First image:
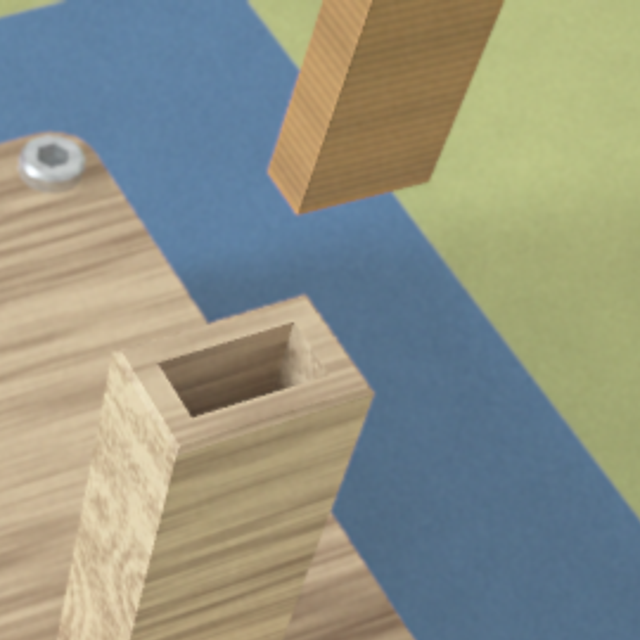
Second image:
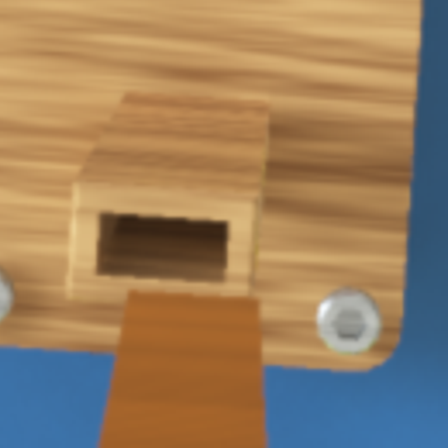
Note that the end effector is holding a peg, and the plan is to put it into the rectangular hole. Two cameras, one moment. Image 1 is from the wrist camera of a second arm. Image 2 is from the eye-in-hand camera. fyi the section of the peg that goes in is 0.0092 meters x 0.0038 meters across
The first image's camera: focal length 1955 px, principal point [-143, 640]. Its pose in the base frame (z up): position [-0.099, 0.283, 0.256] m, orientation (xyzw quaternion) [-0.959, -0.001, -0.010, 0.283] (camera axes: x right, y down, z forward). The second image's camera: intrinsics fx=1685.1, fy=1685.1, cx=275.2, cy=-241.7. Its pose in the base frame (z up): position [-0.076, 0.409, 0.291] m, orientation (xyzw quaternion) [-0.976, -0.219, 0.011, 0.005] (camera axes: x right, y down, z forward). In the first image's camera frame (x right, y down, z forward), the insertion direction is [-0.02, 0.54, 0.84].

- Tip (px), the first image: [348, 177]
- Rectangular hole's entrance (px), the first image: [243, 369]
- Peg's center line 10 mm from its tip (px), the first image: [397, 46]
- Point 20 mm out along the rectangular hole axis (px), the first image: [306, 146]
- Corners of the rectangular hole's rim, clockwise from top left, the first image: [157, 363], [294, 321], [330, 374], [191, 418]
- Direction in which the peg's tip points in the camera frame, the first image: [-0.07, 0.55, 0.83]
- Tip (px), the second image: [192, 320]
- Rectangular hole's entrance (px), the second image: [162, 248]
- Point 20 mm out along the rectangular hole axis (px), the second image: [137, 328]
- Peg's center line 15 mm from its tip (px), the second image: [186, 402]
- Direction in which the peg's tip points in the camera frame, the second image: [-0.03, 0.00, 1.00]
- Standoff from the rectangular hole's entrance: 17 mm
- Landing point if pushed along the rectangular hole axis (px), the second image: [206, 255]
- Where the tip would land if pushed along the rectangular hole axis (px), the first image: [292, 357]
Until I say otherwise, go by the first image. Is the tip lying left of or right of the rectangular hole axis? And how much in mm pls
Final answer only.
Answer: Right, 3 mm
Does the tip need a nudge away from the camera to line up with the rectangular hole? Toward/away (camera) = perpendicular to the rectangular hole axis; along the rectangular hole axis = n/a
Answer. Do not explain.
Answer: No
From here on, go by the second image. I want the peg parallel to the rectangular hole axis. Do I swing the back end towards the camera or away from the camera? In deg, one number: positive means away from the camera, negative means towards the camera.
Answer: -0.1
